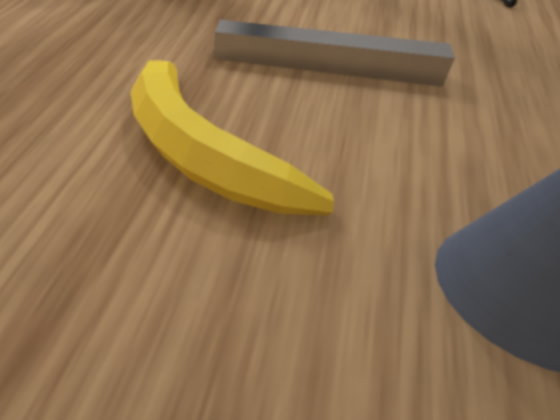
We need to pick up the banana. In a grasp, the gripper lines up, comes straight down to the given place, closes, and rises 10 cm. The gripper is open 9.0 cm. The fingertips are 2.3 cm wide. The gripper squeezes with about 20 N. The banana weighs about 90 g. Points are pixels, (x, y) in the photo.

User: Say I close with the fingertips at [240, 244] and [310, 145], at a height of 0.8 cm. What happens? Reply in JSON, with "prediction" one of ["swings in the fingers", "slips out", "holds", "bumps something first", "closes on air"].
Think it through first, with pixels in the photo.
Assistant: Way in: clear.
The fingers overlap it by 1.8 cm from their tips.
Width at the pads: 3.0 cm
Once gripped, the pads press on it about 5° from head-on.
Weight: about 90 g
Center of mass: [191, 129], 6.5 cm horizontally from the middle of where it's gripped
The pads can hold that.
Answer: {"prediction": "holds"}
